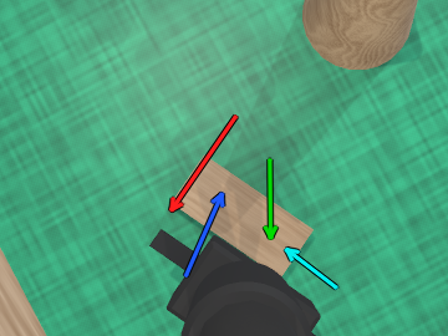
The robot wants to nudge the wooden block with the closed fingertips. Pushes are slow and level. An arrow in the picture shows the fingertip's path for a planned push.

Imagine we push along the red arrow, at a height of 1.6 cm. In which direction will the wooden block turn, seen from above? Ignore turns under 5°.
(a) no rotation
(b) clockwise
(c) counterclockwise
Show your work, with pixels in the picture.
The push goes from (235, 116) to (171, 209).
In the picture, it goes mostly down.
The center of mass is at (242, 215).
The push's line passes left of the center of mass.
Pushing down, left of the center of mass, turns it counterclockwise.
Answer: c
